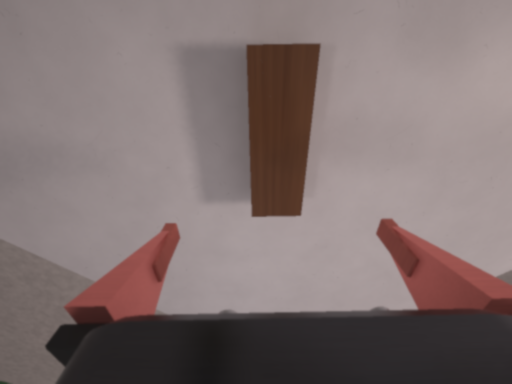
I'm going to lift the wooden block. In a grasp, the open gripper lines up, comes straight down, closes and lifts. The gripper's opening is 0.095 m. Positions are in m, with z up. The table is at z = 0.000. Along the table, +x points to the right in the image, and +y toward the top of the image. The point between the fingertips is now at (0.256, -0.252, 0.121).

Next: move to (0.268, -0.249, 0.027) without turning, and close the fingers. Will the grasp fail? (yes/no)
no
